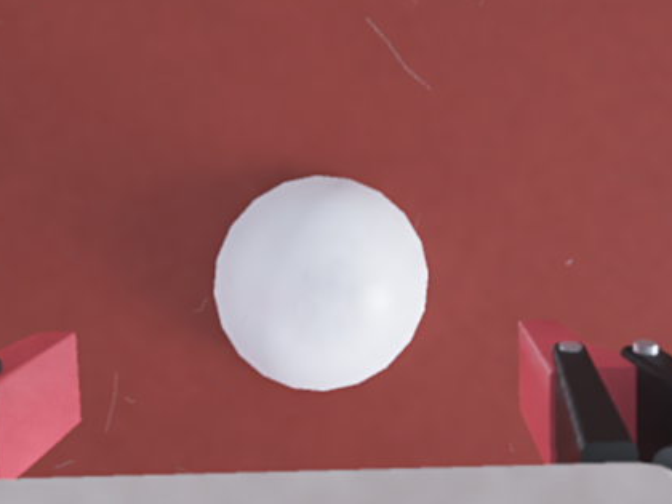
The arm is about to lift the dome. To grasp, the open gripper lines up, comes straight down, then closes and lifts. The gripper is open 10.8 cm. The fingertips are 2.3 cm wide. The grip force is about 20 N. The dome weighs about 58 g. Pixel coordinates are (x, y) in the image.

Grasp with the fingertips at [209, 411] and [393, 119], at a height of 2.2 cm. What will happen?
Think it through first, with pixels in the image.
Way in: clear.
The fingers overlap it by 1.4 cm from their tips.
They meet a corner or a slope.
That's too steep for friction to hold.
Answer: It slips out of the fingers as they lift.
